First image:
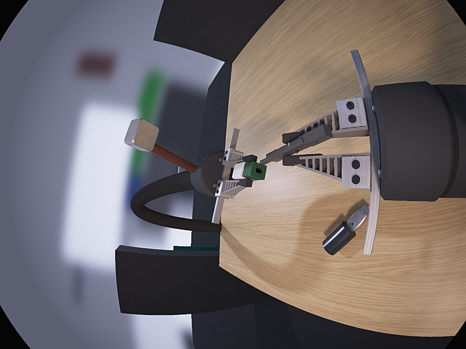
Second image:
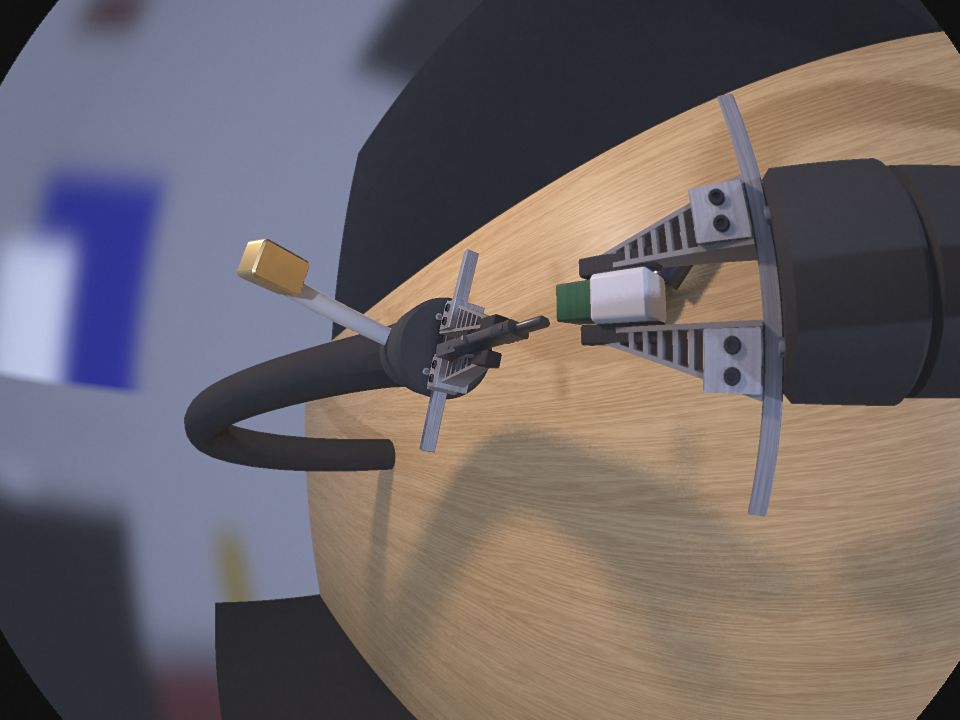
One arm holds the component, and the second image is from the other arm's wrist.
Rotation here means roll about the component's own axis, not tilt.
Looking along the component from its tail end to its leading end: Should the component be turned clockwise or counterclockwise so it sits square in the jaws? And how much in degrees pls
0 deg

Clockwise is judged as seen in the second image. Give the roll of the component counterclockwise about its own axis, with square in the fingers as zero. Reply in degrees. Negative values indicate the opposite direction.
0

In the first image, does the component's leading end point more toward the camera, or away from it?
away
